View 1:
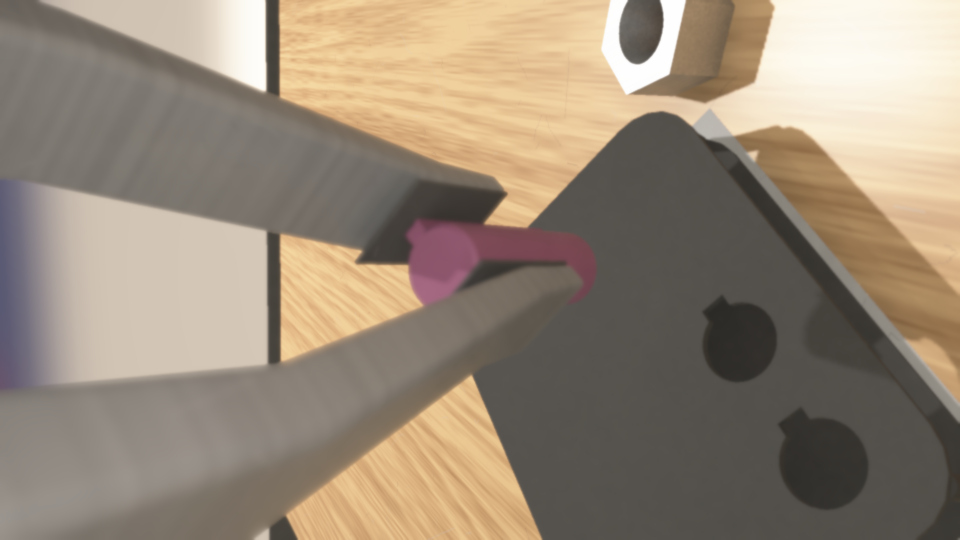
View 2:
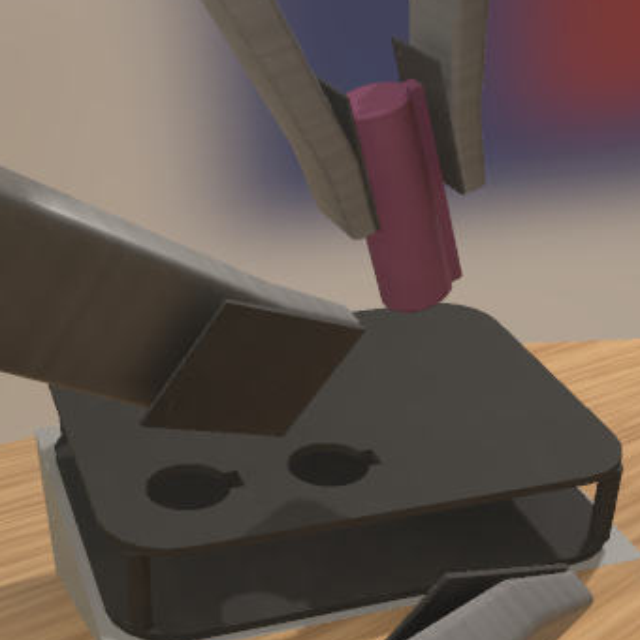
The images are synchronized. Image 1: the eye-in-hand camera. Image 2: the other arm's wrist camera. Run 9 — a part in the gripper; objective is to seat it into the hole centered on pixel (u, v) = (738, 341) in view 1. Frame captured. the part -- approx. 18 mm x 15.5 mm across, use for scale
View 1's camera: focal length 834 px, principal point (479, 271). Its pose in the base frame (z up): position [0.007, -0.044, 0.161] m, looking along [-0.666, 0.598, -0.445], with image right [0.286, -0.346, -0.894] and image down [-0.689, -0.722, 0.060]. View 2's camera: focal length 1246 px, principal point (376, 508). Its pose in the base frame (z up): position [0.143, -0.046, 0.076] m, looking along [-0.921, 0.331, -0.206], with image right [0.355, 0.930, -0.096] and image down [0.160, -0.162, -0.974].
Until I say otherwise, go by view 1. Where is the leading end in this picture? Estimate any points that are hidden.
(565, 268)
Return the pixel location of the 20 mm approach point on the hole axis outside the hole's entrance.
(689, 325)
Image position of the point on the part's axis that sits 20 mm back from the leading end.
(515, 268)
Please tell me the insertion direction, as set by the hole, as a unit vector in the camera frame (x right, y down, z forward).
[0.70, 0.22, 0.68]
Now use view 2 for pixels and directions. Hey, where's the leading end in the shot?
(417, 294)
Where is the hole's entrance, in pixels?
(328, 464)
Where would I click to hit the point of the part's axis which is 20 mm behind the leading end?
(397, 210)
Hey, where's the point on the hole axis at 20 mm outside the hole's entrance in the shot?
(331, 381)
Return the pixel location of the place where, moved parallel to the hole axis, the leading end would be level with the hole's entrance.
(407, 421)
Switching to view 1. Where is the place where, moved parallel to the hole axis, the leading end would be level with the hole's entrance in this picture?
(648, 297)
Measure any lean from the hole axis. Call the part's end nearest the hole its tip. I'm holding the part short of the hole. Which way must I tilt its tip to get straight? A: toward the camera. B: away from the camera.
A
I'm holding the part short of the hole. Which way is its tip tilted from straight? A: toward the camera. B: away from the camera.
B
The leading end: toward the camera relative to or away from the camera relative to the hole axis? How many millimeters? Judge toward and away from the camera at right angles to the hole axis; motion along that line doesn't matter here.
Away, 26.3 mm
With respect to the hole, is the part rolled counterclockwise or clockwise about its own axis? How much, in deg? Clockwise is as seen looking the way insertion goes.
Counterclockwise, 3.1 degrees
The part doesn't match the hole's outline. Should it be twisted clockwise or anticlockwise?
clockwise
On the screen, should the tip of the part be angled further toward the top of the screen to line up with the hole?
No
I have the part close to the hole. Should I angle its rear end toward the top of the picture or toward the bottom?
Top
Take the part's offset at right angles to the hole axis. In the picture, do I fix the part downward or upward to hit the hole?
Fix it downward in the picture.
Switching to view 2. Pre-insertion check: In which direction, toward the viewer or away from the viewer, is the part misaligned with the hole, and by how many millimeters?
Away from the viewer, 20.3 mm
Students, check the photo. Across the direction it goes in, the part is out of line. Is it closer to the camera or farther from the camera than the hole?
Farther
